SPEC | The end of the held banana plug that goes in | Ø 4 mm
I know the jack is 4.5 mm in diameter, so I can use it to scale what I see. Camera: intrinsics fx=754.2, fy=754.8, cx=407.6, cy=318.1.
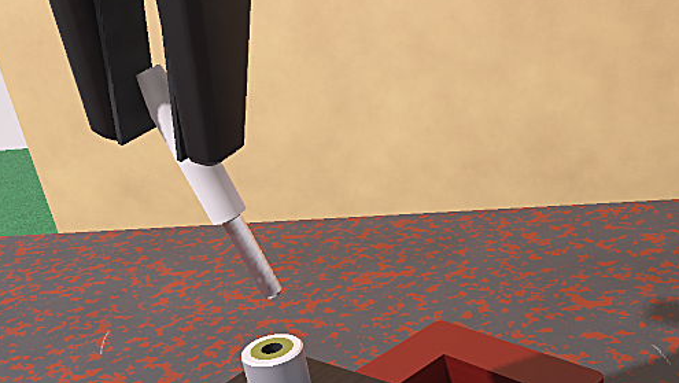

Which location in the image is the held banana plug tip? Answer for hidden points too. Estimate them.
(274, 294)
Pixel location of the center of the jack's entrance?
(271, 348)
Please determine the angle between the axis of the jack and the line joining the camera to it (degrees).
62 deg
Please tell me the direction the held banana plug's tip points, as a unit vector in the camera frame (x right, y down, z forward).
[0.39, 0.81, 0.43]
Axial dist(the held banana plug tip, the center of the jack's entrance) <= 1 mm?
no
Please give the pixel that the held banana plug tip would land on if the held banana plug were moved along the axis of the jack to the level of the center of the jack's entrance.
(285, 346)
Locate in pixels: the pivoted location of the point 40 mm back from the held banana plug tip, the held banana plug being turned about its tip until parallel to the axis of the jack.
(227, 89)
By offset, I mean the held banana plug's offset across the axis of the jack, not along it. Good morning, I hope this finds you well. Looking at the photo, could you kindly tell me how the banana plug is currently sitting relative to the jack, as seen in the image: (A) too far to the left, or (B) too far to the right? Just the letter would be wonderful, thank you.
B
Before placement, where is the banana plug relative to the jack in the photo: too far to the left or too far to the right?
It's too far to the right.
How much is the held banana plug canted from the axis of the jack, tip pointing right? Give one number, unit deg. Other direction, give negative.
+16
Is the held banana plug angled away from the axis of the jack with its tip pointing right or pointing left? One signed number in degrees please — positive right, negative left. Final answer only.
+16
